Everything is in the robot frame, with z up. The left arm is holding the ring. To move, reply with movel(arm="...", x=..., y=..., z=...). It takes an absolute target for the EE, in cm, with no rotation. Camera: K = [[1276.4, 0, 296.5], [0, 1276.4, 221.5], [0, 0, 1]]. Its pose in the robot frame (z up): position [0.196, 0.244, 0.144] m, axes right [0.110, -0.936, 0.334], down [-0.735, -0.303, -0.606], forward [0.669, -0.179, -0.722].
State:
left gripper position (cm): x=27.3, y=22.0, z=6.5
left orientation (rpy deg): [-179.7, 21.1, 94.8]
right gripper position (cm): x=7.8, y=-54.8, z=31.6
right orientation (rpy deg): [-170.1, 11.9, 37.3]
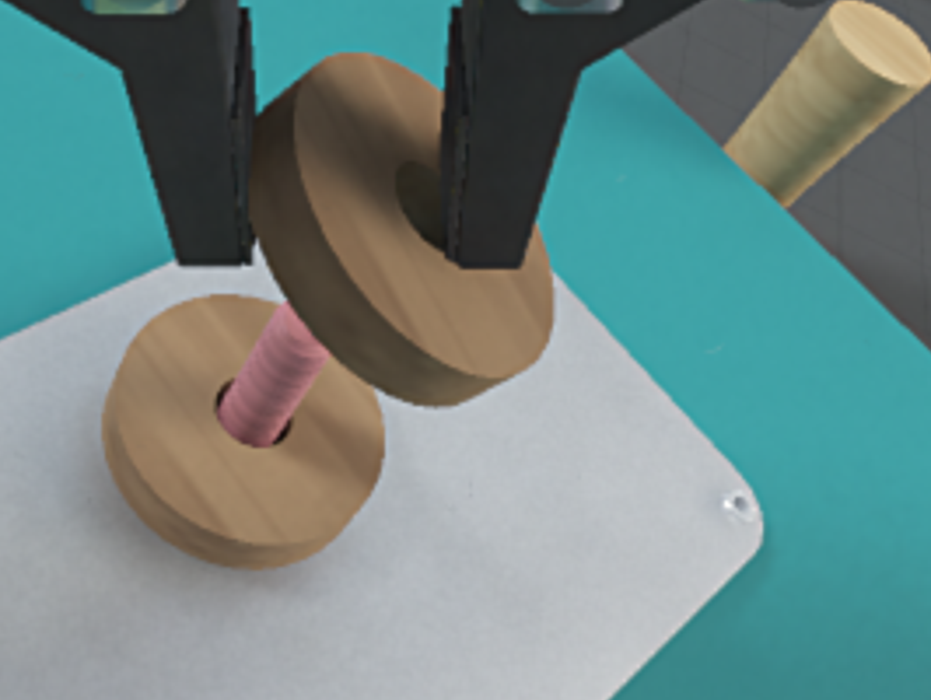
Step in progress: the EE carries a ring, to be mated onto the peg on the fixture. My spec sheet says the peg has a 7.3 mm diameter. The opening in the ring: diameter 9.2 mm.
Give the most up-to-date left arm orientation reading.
[-179.7, 21.1, 94.8]
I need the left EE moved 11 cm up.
movel(arm="left", x=27.3, y=22.0, z=17.5)
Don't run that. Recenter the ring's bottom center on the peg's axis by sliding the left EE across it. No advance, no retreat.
movel(arm="left", x=27.7, y=22.0, z=6.5)
